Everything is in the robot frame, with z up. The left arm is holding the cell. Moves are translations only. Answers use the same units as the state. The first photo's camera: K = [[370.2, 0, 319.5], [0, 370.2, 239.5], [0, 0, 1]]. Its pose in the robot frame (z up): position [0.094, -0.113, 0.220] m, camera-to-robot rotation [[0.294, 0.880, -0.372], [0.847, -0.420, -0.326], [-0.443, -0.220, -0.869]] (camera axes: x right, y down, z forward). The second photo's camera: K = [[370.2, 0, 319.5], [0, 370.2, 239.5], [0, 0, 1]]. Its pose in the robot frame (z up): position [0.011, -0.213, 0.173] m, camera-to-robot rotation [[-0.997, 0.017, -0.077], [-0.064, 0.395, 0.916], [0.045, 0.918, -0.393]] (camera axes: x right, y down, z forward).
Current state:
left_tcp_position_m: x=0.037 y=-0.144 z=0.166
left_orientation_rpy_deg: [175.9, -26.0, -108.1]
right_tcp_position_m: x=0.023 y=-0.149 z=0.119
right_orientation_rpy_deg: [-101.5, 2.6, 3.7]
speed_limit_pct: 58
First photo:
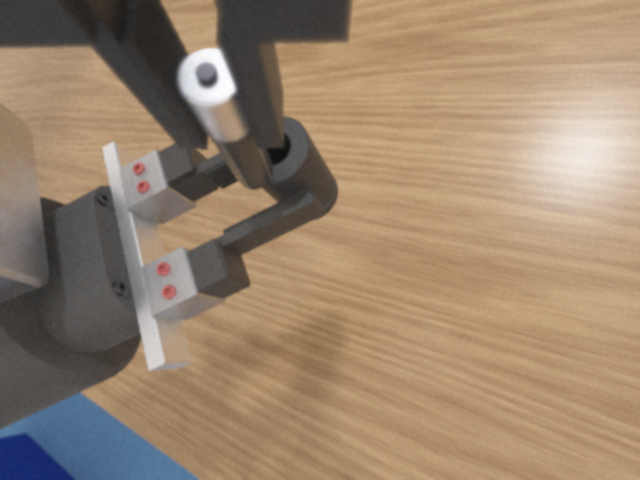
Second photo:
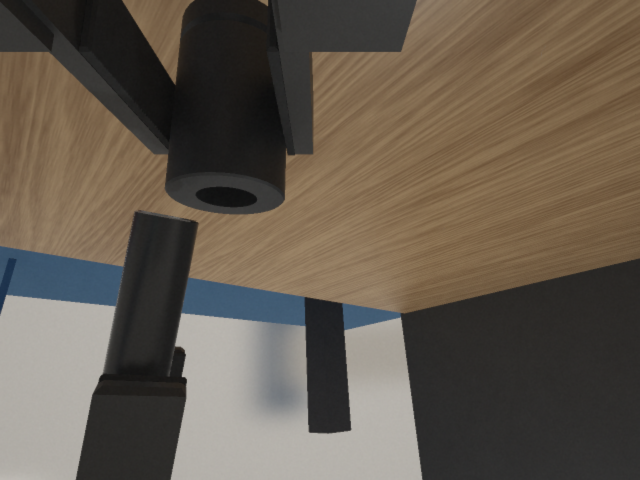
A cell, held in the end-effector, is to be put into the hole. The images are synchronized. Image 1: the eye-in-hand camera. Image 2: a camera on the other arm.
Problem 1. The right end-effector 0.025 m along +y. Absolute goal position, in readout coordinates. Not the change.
x=0.023 y=-0.124 z=0.119
